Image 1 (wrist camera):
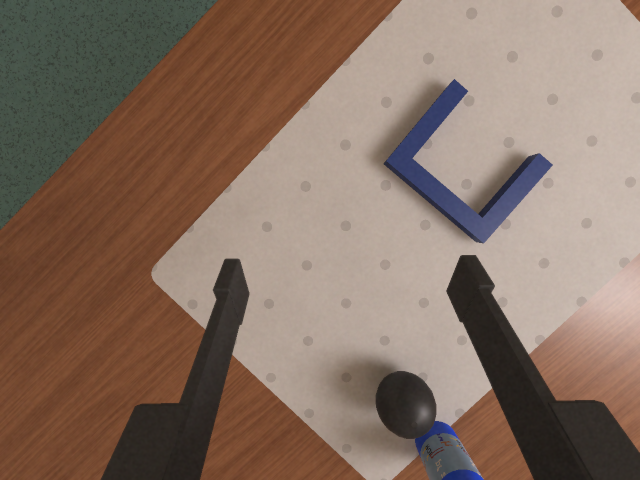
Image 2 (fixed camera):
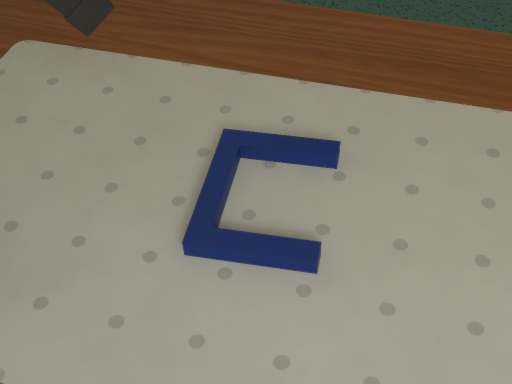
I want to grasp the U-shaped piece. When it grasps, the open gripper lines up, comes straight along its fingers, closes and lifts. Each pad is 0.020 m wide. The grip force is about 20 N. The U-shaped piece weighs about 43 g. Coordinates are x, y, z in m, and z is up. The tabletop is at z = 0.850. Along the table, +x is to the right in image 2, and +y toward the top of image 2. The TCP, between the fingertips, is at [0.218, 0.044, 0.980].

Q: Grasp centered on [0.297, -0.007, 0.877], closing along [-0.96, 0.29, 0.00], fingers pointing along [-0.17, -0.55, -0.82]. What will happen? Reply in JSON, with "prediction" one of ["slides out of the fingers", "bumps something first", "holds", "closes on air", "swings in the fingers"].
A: {"prediction": "closes on air"}
